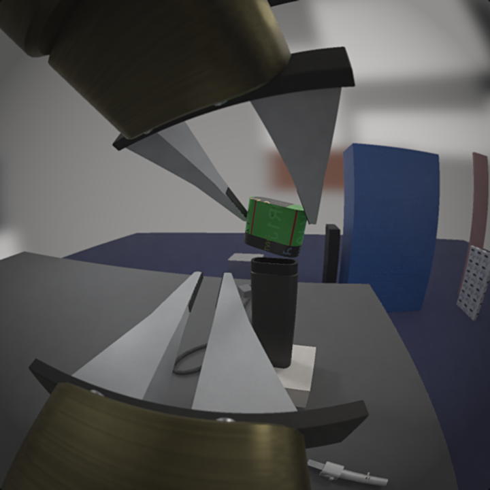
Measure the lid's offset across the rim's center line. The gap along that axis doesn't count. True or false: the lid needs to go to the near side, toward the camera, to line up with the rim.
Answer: False
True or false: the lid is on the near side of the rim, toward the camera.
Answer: True
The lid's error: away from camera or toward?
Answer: Toward the camera.
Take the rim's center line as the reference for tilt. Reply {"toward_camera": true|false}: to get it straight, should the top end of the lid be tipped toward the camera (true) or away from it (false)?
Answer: {"toward_camera": false}
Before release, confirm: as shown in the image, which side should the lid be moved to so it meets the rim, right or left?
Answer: Right
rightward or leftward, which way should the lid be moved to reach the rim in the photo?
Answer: rightward
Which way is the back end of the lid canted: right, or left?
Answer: It's canted right.
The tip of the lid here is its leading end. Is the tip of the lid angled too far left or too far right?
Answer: Too far left
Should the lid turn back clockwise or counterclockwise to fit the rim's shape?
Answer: counterclockwise
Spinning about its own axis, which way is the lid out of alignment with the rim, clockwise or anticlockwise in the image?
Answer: It's out clockwise.
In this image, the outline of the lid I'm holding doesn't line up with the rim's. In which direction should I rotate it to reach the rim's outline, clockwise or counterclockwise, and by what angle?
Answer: Counterclockwise, 10°.
